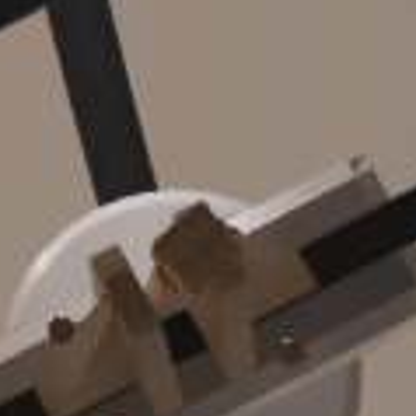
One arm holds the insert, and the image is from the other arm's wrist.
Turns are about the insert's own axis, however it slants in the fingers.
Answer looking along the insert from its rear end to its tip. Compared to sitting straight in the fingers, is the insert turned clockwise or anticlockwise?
Clockwise

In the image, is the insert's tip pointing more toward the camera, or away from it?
Toward
